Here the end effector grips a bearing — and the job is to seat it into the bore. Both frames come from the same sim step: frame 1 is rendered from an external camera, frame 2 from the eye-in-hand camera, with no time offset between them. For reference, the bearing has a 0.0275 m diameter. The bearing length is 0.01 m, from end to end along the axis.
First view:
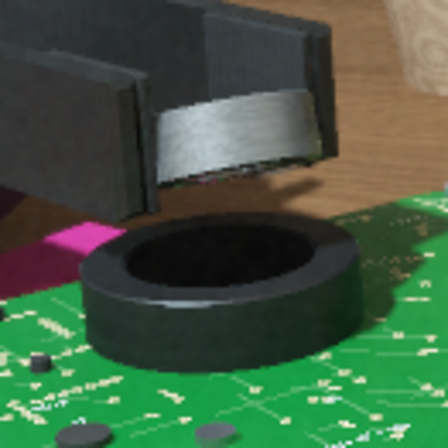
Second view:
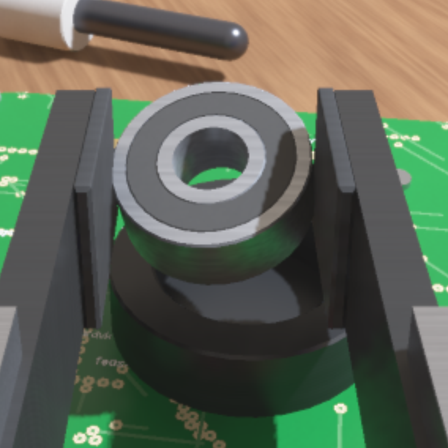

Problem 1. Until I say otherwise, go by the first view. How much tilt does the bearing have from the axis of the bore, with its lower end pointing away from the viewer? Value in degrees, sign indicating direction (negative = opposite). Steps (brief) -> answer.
If it were straight, the bearing would be seen about 73° from end-on
It's seen about 94° from end-on
Its upper end leans 94 - 73 = 21° away from the viewer, so its lower end points toward the viewer
So: -21

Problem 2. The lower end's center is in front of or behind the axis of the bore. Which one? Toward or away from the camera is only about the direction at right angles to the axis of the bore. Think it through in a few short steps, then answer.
The first view: lower end at [231, 172], bore at [220, 254]
The second view: lower end at [218, 198], bore at [247, 255]
Let g be the gap along the axis, d the offset away from the first view's camera, and s the offset to the right in the first view
s ≈ 2.6 mm
In the first view it looks 11.9 mm out along the axis: 0.95 g + 0.32 d = 11.9
In the second view it looks 7.9 mm out along the axis: 0.78 g - 0.52 d + 0.35 s = 7.9
Solving: g = 11.3 mm, d = 3.6 mm
So: Behind

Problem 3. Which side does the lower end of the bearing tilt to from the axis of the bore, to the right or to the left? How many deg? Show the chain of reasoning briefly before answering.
Lower end at [231, 172]
10 mm back along its center line: [218, 106]
If it were straight, that would be at [226, 107]
The difference has a component of 7.5 px to the left
At about 6.84 px/mm, that's 7.5 / 6.84 = 1.1 mm
Its upper end leans asin(1.1 / 10) = 6° that way, so its lower end points to the right
So: 6° right
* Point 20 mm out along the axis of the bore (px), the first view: [209, 123]
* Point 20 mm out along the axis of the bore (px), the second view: [249, 140]
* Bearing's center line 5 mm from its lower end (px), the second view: [214, 177]
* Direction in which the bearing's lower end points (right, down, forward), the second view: [0.12, 0.68, 0.72]
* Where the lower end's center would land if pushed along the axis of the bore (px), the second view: [218, 261]
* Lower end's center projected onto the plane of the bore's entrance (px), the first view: [237, 245]

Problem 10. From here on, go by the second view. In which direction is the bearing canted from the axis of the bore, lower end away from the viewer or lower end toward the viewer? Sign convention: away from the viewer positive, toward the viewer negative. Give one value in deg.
20

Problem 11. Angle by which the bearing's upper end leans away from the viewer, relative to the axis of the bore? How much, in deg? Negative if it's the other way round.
-20
